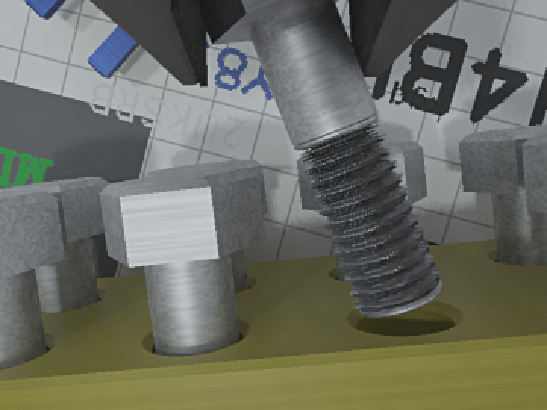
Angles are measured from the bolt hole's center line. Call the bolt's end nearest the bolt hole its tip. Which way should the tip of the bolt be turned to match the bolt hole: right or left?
Left

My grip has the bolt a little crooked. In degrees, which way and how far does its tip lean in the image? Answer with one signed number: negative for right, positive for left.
-15°

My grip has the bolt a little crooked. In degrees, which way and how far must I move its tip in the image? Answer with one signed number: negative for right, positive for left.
15°
